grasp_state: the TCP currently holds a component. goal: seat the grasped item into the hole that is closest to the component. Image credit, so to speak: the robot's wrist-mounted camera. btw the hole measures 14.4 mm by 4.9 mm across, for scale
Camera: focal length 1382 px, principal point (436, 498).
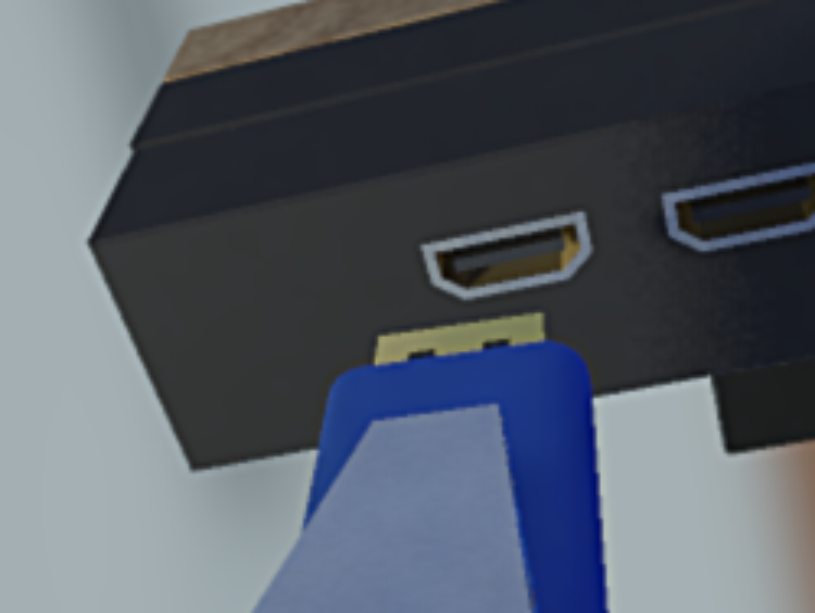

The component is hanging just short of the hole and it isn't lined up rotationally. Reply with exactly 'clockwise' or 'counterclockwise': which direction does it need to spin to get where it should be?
counterclockwise
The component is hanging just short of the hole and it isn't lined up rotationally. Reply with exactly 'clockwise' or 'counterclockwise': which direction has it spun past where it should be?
clockwise
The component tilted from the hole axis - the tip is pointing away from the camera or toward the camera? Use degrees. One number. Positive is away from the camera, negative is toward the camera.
1
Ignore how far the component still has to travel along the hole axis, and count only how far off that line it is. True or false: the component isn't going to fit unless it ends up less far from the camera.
False
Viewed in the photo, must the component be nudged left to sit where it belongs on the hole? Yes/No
No
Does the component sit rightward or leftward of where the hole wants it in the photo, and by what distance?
Leftward, 4 mm
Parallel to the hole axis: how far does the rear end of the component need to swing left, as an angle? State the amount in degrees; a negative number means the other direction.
0
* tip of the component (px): (465, 345)
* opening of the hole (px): (509, 259)
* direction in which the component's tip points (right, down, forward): [0.05, -0.61, 0.79]
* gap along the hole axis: 24 mm
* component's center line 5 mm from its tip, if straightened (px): (463, 378)
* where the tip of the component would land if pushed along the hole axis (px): (472, 217)
